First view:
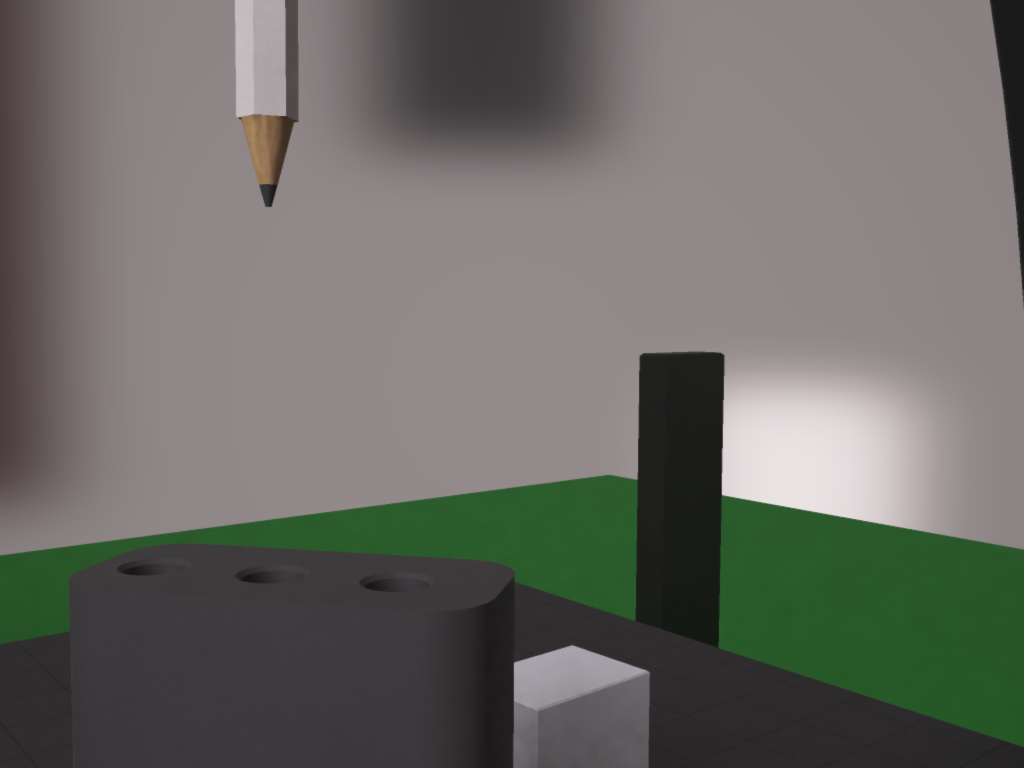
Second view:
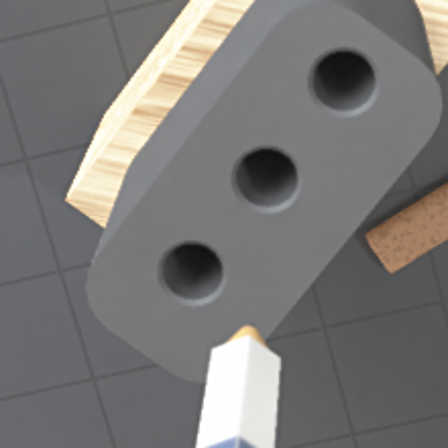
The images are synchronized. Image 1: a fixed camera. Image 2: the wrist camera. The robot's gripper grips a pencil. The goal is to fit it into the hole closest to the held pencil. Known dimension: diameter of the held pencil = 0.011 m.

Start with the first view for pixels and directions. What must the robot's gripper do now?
It's lined up and straight, so guide it straight in.
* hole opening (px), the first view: (273, 573)
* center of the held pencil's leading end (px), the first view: (268, 206)
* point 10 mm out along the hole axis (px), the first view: (272, 520)
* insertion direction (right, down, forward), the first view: [-0.01, 1.00, 0.07]
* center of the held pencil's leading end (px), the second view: (250, 325)
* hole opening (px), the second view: (266, 179)
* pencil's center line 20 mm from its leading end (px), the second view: (242, 386)
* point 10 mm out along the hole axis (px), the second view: (264, 197)
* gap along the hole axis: 67.4 mm
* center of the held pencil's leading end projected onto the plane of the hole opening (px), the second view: (266, 178)
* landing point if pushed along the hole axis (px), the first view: (272, 573)
